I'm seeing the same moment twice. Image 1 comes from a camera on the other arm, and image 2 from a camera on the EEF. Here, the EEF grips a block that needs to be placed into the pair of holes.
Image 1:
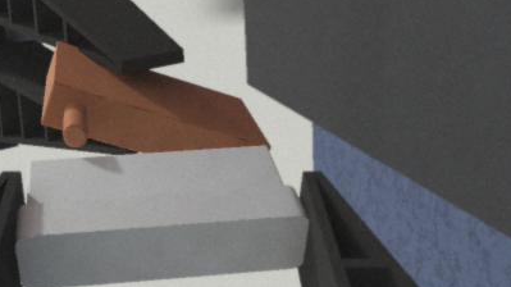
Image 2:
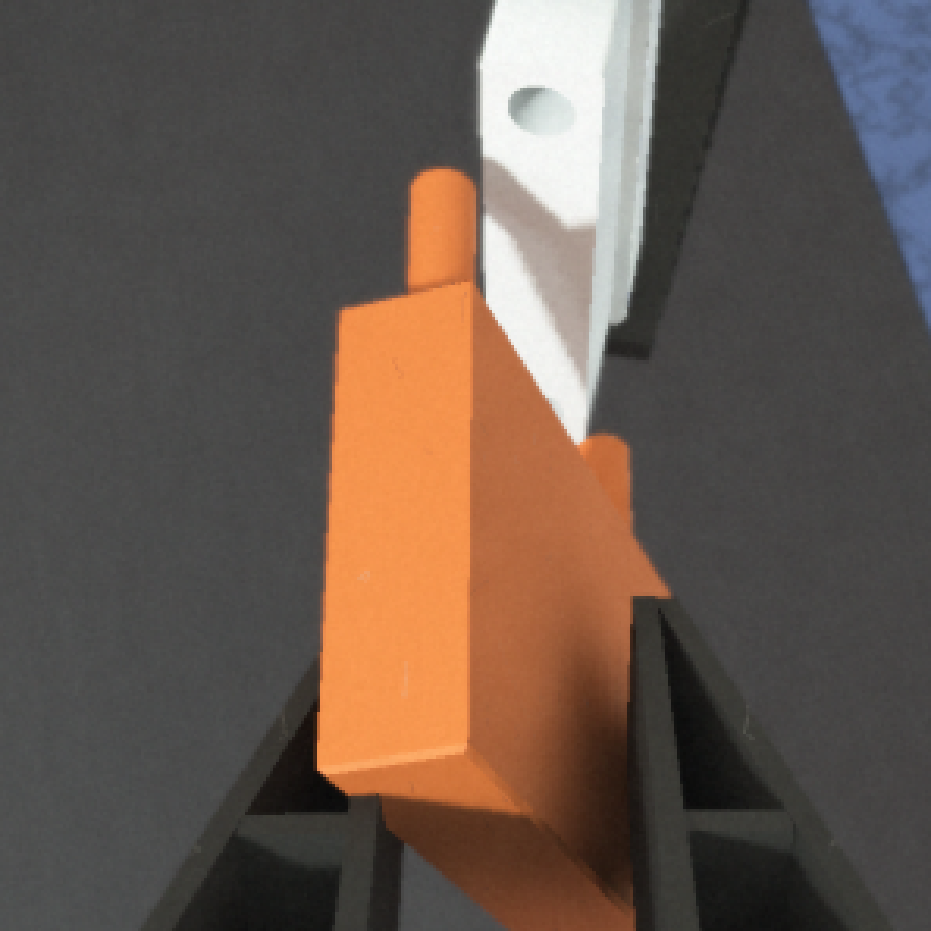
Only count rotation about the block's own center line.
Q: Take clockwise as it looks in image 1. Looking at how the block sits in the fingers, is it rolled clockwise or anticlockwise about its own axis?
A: clockwise
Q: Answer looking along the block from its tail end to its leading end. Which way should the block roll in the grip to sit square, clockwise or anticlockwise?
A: clockwise
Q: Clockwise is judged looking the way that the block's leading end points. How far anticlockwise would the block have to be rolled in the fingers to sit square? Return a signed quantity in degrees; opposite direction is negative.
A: -21
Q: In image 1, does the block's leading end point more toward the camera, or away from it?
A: toward
